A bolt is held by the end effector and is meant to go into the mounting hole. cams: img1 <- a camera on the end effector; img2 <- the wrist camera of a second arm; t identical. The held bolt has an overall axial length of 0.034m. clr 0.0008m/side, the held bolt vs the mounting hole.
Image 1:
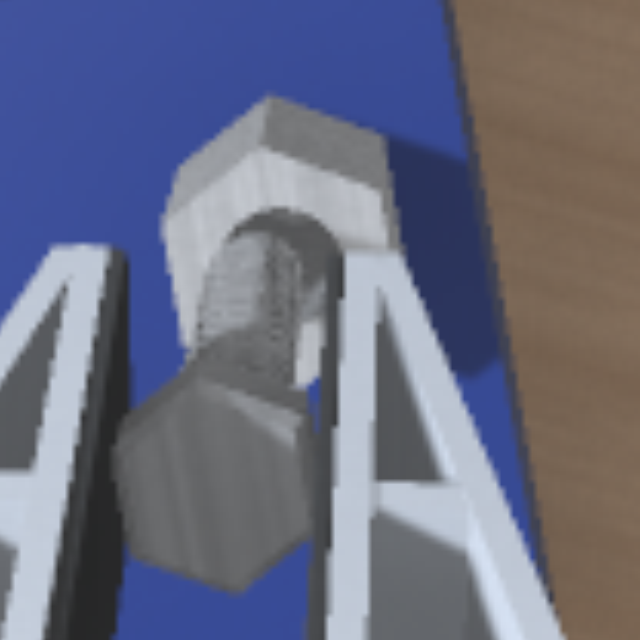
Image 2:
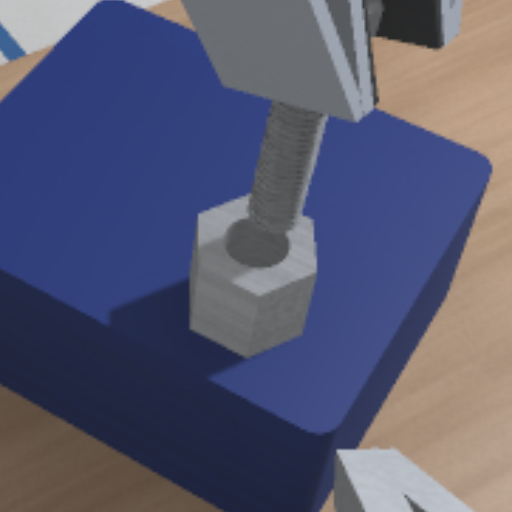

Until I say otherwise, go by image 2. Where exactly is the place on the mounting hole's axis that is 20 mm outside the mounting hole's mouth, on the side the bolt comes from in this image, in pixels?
[280, 118]

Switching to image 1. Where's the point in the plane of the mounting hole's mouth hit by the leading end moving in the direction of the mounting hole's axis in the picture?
[260, 256]

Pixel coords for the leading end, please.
[256, 280]

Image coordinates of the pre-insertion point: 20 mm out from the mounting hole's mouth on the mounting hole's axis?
[262, 389]

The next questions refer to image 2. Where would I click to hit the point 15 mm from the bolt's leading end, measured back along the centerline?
[296, 122]

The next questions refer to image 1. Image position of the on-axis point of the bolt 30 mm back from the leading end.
[222, 460]

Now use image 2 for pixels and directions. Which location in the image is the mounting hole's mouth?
[256, 242]

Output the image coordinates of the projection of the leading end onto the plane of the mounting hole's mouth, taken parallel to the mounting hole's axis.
[268, 239]

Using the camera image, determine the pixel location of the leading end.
[273, 214]

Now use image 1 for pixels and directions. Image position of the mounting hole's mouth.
[281, 268]

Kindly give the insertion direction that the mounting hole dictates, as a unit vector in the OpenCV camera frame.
[0.02, -0.10, 0.99]

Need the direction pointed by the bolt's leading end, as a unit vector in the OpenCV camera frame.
[0.01, -0.07, 1.00]

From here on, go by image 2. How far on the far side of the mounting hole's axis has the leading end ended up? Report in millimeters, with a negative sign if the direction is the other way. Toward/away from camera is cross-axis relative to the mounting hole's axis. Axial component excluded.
+0.7

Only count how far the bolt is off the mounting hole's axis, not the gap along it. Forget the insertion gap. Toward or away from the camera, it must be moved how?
Toward the camera
